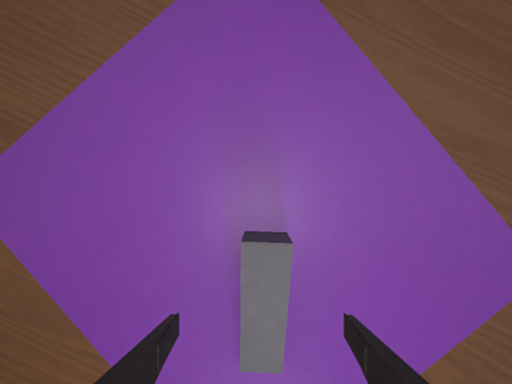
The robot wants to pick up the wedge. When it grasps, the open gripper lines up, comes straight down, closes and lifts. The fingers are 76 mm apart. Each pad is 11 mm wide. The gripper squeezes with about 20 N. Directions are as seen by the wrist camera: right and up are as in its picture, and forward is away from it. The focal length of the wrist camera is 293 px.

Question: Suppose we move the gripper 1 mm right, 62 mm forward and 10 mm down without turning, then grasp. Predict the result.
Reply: The fingers miss it, and close on air.

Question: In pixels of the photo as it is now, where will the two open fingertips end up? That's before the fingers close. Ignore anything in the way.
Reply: [205, 298] and [318, 298]

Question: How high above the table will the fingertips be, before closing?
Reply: 36 mm

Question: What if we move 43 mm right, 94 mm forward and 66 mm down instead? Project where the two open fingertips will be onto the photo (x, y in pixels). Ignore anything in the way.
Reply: [265, 353] and [362, 353]

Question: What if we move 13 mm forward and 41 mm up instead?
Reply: [185, 232] and [335, 232]

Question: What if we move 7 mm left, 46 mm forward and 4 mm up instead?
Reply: [187, 283] and [309, 284]

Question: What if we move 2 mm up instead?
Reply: [179, 319] and [343, 319]

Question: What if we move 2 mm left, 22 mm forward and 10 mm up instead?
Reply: [185, 287] and [327, 287]

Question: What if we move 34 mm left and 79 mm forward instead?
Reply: [161, 275] and [264, 275]

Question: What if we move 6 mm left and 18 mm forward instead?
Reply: [177, 307] and [321, 308]
